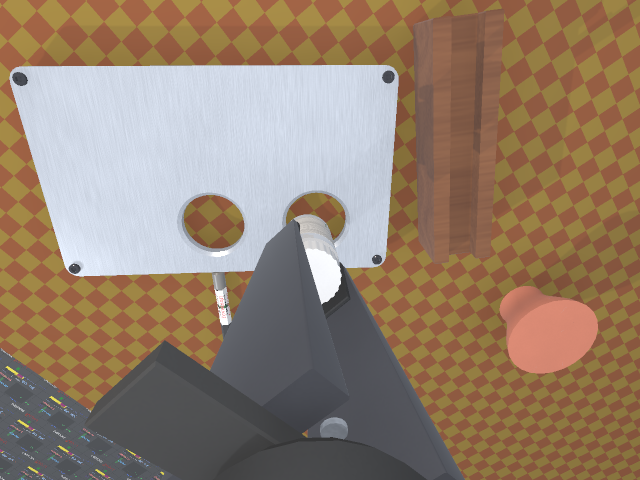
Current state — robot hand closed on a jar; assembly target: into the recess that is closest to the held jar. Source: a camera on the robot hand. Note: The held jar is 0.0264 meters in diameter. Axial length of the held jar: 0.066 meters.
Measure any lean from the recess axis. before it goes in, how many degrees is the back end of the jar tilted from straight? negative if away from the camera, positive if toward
+9°

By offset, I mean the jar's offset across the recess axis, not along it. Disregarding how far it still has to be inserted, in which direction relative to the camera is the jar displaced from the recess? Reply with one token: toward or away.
away

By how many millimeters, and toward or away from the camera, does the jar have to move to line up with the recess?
4.2 mm toward the camera.
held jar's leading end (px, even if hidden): [307, 236]
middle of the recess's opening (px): [316, 223]
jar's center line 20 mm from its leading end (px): [308, 246]
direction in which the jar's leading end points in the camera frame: [-0.05, -0.26, 0.96]
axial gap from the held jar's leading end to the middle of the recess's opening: 8.4 mm
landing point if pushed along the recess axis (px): [306, 230]
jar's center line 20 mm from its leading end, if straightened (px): [308, 252]
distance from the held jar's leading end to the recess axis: 7.3 mm
